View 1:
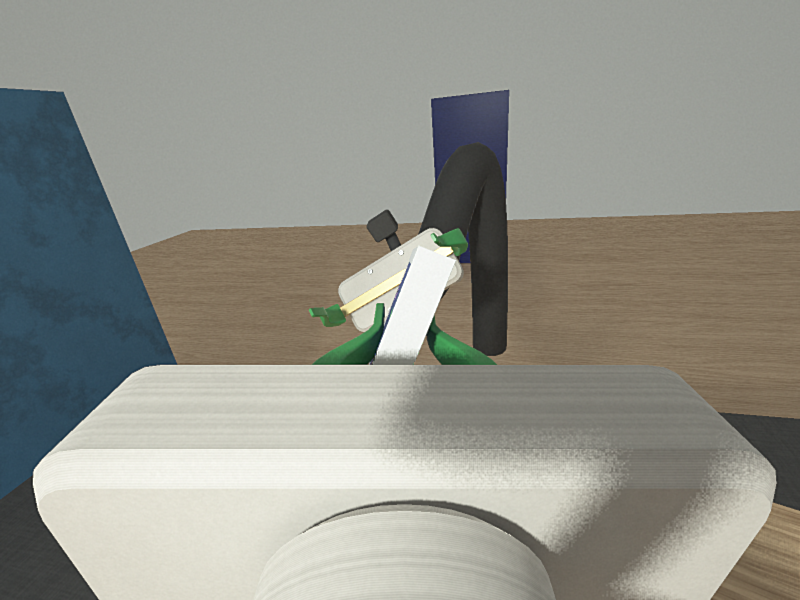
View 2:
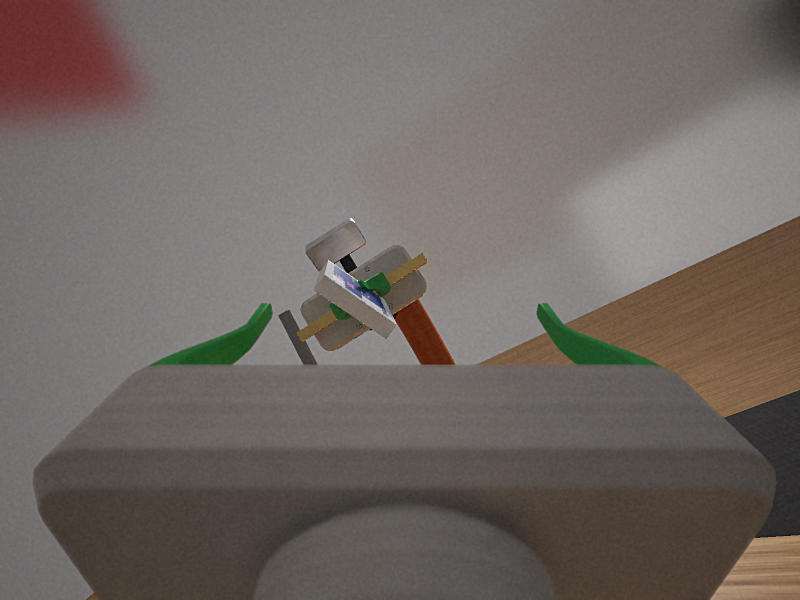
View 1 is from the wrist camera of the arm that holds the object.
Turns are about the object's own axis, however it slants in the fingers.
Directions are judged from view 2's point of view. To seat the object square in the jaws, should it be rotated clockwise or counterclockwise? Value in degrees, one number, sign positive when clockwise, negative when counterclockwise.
21.3
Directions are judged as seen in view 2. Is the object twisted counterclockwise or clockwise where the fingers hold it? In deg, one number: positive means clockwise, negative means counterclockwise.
-21.3
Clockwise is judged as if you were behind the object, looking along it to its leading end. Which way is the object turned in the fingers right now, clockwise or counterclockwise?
clockwise
